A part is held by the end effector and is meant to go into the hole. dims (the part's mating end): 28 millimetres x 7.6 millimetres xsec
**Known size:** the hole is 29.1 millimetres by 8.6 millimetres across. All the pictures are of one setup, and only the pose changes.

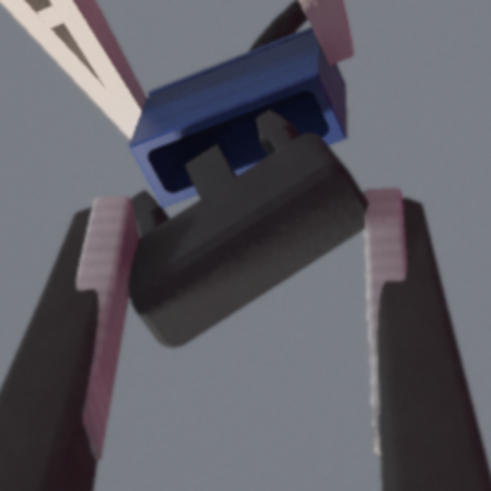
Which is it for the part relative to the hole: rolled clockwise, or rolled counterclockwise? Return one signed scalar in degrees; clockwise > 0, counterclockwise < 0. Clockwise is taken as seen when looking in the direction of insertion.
-6
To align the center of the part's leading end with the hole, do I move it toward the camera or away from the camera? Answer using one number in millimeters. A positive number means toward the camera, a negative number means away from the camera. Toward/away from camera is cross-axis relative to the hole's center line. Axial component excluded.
2
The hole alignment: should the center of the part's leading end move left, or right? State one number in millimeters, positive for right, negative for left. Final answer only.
3
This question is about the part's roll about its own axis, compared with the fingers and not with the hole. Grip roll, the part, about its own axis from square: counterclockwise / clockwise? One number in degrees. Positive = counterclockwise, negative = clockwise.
28
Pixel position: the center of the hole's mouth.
(237, 143)

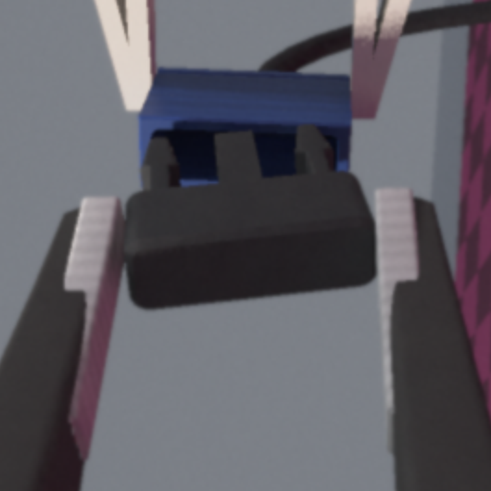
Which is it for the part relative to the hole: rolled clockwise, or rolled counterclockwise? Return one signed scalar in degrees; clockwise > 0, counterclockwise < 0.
-4
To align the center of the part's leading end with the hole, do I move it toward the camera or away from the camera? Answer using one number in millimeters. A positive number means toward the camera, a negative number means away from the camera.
-1
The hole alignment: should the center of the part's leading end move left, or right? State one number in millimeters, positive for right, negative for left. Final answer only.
2
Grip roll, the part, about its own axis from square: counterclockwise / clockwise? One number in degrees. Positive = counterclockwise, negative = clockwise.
0
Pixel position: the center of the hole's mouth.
(244, 157)

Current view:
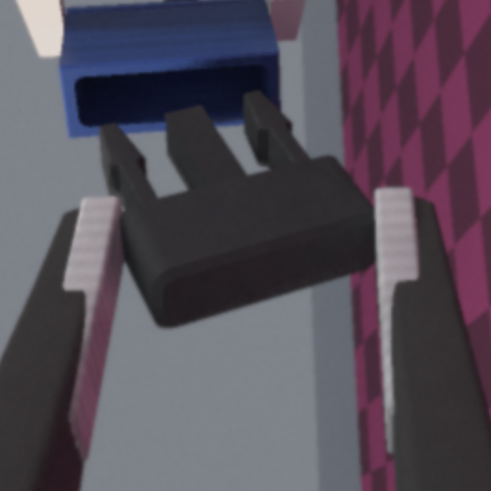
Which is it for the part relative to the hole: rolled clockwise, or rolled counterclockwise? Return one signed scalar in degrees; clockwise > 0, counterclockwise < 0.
1
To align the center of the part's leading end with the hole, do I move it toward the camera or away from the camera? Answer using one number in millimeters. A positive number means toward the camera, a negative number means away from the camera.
3
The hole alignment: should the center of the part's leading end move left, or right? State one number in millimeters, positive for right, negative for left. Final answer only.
-1
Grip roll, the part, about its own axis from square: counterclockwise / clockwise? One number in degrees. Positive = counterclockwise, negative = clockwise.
-6
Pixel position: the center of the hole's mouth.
(173, 96)

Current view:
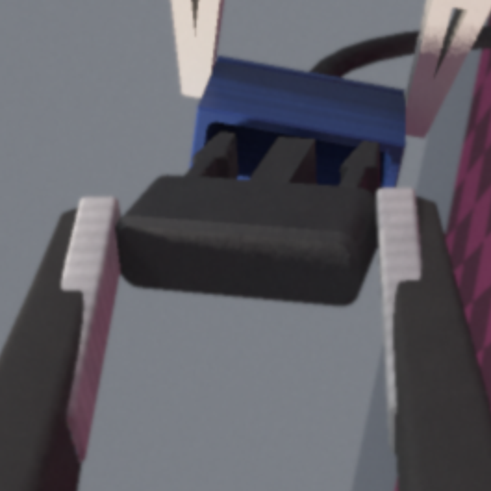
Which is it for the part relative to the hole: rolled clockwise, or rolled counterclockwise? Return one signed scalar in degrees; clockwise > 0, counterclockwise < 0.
-12
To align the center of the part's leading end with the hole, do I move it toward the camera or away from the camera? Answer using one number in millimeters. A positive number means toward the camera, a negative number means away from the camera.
-2
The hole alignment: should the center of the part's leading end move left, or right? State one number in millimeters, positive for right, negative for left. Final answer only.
0
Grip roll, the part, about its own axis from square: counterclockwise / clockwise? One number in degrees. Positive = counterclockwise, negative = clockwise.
0
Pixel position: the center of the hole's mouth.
(295, 161)

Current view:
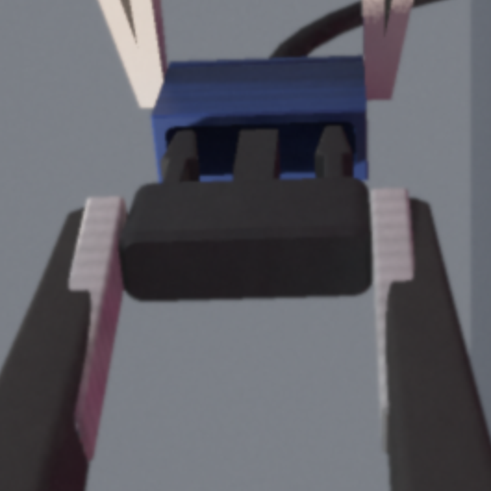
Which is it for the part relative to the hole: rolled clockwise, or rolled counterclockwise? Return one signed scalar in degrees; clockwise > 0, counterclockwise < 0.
0
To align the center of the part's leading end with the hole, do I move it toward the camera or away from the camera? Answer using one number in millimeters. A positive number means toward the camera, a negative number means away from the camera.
0
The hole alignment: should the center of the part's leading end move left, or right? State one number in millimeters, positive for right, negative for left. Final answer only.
0
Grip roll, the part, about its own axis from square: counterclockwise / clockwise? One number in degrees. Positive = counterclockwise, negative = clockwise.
0
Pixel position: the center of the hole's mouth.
(261, 149)

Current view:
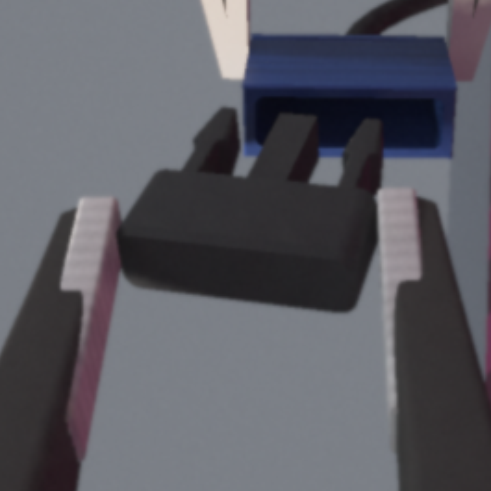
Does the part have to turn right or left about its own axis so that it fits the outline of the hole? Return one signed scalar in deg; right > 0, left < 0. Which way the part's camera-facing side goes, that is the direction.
3
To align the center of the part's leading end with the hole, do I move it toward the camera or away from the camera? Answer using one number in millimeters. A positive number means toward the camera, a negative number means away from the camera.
0
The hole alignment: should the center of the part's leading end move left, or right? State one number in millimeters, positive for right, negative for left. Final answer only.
7
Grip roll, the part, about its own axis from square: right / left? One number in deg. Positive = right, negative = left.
-1
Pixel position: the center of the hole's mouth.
(349, 123)

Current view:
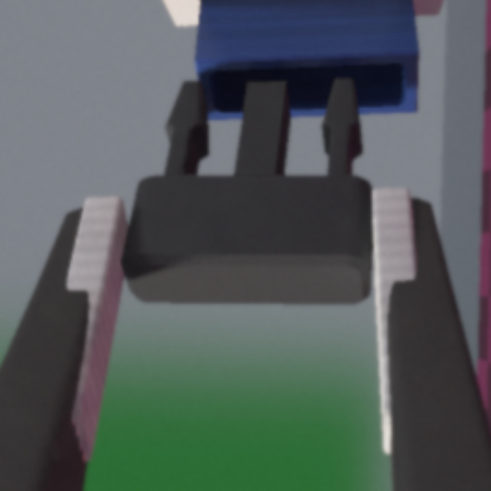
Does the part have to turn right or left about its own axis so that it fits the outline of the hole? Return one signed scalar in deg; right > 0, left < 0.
3
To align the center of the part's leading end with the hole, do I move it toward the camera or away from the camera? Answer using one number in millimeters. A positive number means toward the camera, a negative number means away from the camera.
1
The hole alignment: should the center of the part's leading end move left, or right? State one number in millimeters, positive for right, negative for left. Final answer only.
6
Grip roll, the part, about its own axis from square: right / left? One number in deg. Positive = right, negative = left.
-3
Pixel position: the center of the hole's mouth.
(308, 88)

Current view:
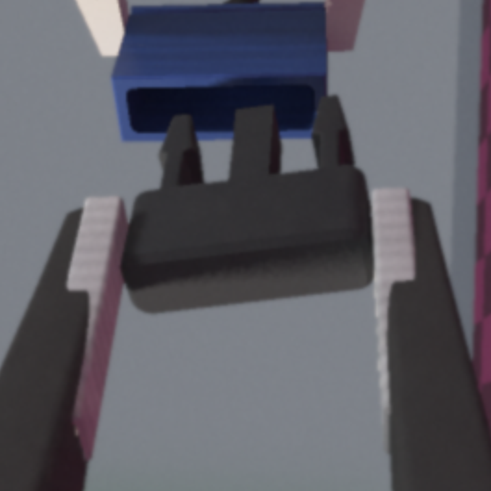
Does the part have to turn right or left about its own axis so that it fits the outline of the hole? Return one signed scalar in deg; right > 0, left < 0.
8
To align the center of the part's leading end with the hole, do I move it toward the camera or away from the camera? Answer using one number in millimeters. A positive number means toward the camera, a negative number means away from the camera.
-1
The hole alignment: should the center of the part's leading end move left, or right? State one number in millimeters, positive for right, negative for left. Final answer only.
-6
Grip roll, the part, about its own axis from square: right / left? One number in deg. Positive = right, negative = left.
-7
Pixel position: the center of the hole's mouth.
(221, 109)
